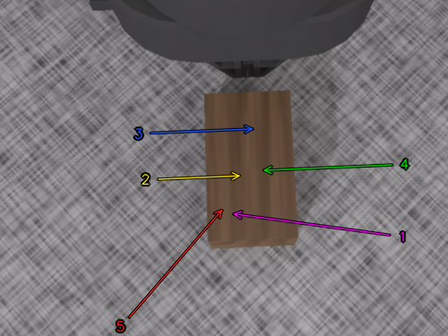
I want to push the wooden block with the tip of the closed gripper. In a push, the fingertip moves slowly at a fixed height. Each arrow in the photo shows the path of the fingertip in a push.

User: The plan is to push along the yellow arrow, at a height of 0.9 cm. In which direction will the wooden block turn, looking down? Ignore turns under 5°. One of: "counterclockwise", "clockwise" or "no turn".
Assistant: no turn
